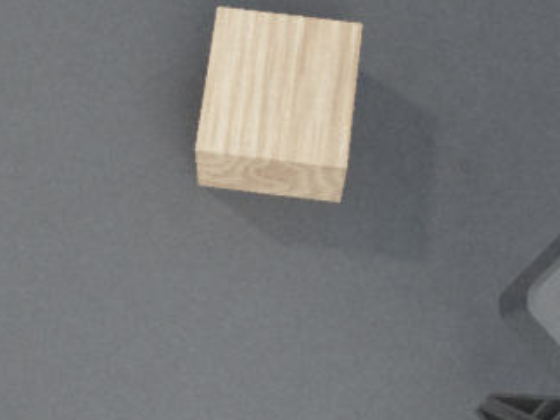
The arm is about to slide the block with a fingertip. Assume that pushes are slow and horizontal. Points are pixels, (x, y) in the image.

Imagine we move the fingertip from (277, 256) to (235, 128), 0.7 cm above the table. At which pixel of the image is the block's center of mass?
(279, 105)

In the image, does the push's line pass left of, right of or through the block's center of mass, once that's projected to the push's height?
Left of it

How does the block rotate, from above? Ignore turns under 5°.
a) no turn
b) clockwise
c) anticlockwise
b
